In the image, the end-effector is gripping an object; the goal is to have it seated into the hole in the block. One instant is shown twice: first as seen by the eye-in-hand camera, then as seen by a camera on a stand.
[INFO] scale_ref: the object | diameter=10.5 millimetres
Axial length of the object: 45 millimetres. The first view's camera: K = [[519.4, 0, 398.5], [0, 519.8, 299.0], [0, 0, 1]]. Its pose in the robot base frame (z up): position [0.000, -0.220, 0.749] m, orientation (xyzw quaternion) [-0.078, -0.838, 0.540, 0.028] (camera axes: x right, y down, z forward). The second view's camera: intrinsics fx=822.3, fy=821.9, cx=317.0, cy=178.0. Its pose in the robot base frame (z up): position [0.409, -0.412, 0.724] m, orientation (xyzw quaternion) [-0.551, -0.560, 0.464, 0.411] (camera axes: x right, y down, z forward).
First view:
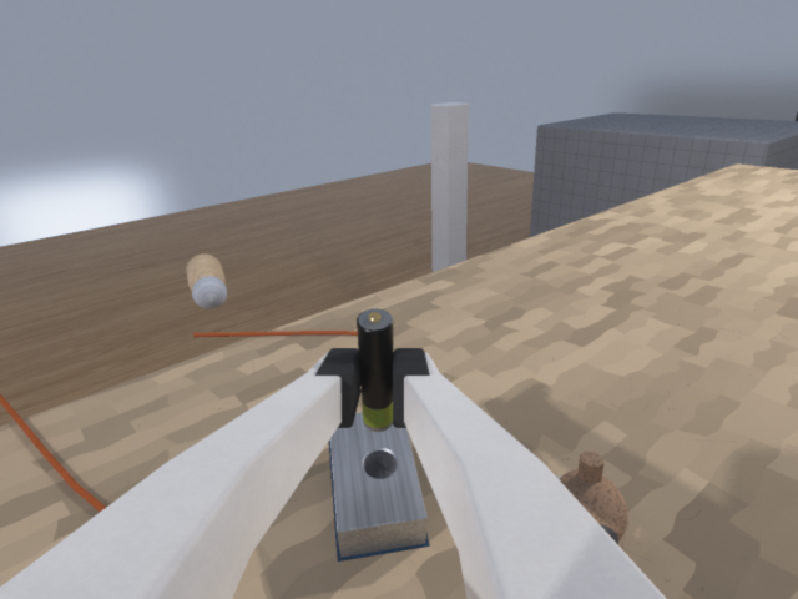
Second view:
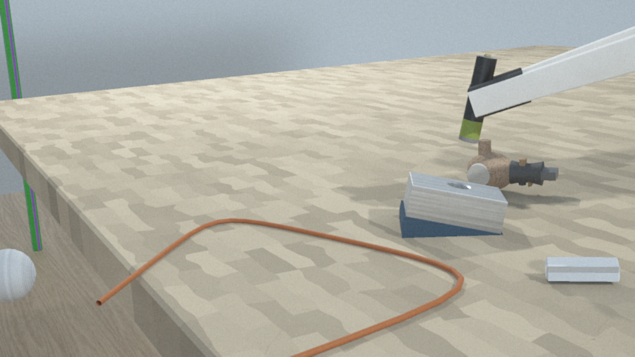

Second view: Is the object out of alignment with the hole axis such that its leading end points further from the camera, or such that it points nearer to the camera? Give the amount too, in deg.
0°
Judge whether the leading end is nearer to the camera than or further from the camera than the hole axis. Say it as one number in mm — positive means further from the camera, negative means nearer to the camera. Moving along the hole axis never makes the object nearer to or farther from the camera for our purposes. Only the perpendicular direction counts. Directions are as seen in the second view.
0
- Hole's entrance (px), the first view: (380, 463)
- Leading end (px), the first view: (378, 420)
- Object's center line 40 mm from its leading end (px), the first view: (375, 329)
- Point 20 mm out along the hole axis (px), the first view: (378, 427)
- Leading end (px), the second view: (468, 141)
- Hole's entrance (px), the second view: (458, 185)
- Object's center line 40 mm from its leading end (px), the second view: (485, 64)
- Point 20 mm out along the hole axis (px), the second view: (466, 148)
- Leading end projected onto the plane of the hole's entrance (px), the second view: (458, 185)
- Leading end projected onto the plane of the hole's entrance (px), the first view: (380, 463)
